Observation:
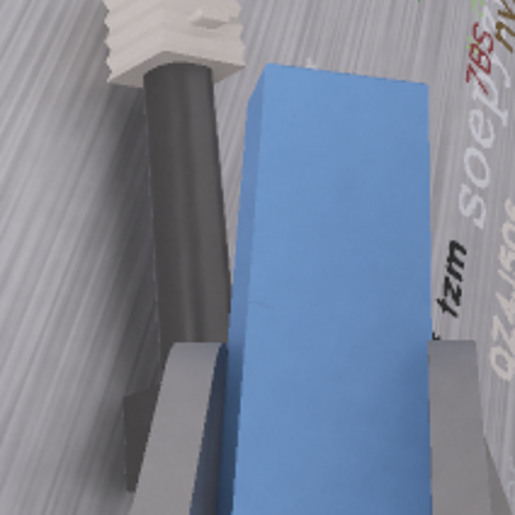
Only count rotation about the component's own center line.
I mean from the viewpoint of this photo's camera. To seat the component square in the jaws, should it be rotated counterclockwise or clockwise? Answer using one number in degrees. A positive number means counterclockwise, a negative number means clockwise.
16.9
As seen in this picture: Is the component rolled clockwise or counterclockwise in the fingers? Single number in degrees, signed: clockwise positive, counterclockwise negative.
16.9
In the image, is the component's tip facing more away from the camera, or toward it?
away
